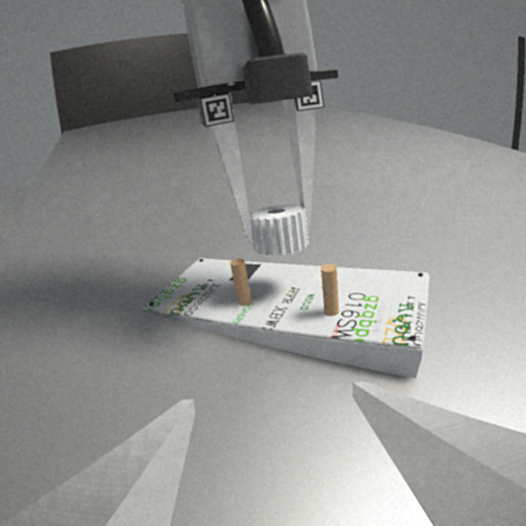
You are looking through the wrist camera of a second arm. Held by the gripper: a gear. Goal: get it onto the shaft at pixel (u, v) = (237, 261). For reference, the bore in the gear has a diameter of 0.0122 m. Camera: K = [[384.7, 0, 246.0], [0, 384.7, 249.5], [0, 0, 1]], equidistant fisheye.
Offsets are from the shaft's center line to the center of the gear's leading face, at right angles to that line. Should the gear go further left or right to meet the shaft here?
left
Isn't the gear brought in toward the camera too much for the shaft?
No
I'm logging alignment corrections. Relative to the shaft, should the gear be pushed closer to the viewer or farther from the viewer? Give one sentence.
It should be pushed closer to the viewer.
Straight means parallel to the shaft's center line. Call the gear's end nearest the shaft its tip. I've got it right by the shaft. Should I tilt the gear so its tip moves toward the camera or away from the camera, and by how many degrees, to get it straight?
Tip away from the camera, 5°
